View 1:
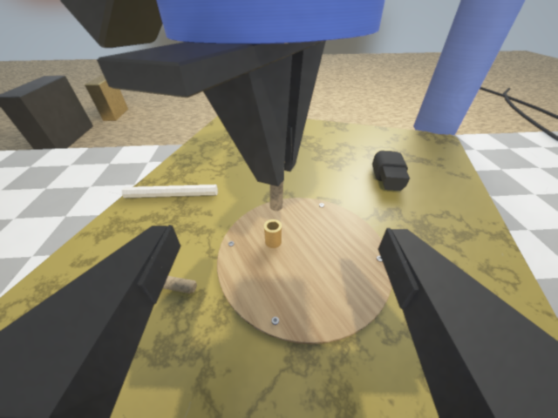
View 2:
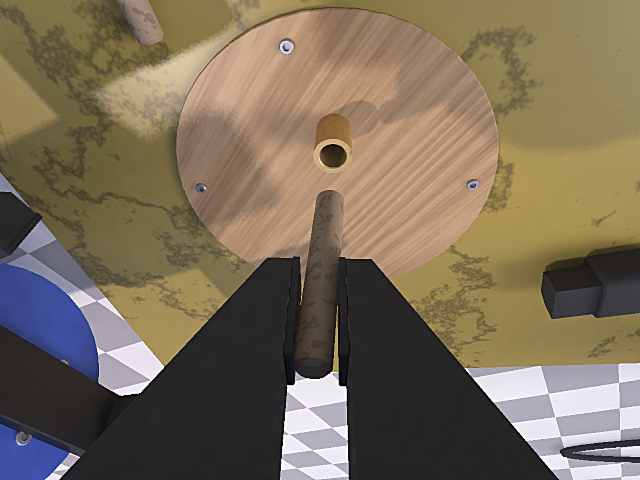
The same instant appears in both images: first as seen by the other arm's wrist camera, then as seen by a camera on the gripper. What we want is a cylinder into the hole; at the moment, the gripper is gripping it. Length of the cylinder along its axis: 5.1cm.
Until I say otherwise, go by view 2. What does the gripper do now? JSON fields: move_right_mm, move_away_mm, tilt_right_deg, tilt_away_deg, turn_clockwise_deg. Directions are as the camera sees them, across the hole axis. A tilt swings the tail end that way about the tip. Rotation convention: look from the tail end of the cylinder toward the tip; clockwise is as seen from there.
{"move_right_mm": 0.1, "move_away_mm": -2.9, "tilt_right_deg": 2, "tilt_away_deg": -3, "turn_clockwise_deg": 0}
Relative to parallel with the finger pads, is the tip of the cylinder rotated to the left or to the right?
Right
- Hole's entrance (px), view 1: (272, 225)
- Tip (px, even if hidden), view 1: (276, 207)
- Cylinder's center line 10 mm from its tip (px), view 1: (276, 195)
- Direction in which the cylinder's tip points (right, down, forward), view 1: [-0.02, 0.68, 0.73]
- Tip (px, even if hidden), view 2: (330, 198)
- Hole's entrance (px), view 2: (332, 156)
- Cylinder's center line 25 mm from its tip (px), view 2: (323, 266)
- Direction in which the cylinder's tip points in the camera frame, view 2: [0.09, -0.72, 0.69]
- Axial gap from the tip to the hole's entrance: 17 mm
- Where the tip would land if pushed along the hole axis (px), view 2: (332, 164)
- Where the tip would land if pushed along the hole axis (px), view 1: (276, 227)
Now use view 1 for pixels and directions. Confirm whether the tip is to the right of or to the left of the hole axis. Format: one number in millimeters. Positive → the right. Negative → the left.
3
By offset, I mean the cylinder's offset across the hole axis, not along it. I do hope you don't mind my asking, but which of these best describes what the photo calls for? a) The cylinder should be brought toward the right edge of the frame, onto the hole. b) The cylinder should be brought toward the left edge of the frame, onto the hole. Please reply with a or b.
b
